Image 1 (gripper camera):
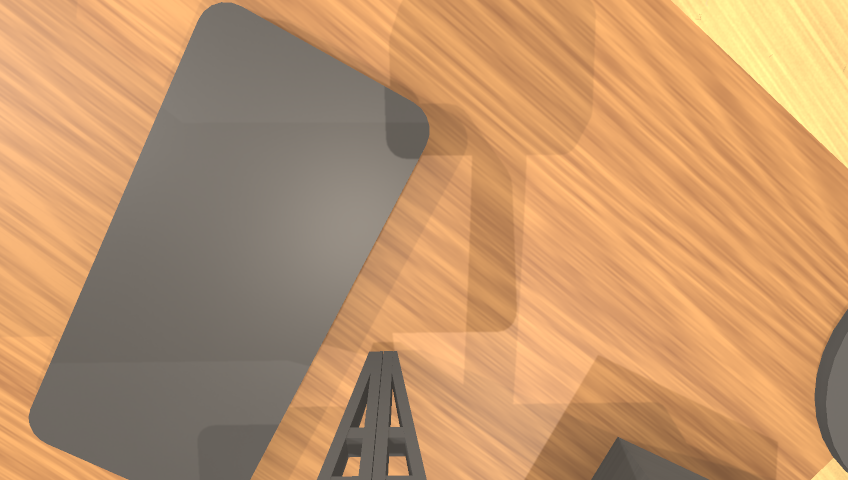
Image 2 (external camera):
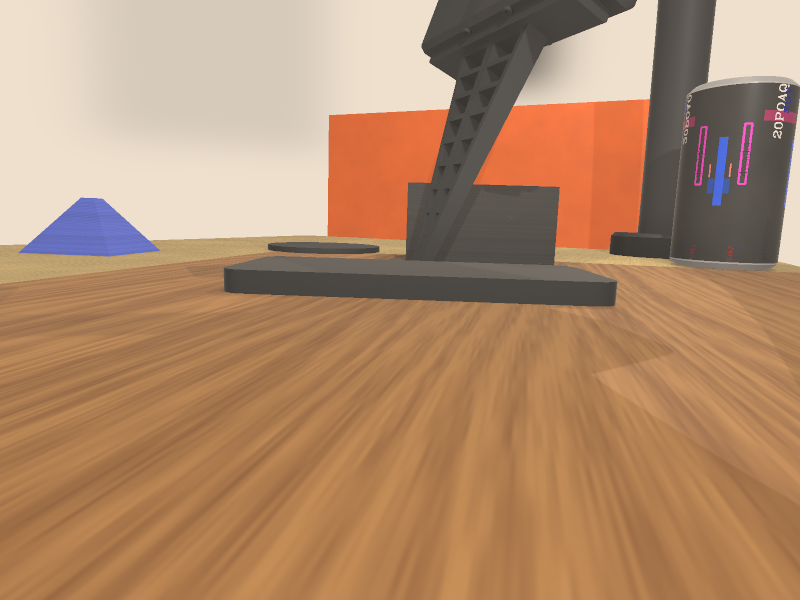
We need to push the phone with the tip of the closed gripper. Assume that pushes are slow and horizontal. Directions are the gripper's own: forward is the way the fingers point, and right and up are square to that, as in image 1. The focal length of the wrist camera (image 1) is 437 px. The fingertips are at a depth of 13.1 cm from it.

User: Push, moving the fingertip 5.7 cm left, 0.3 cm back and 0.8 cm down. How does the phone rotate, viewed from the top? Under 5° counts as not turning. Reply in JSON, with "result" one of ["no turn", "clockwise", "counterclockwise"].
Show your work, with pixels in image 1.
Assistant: The push goes from [383, 359] to [195, 387].
In image 1, it goes mostly left.
The center of mass is at [226, 279].
The push's line passes below the center of mass.
Pushing left, below the center of mass, turns it clockwise.
Answer: {"result": "clockwise"}

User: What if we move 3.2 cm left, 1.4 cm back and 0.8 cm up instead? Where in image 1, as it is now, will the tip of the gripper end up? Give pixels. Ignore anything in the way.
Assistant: [256, 378]
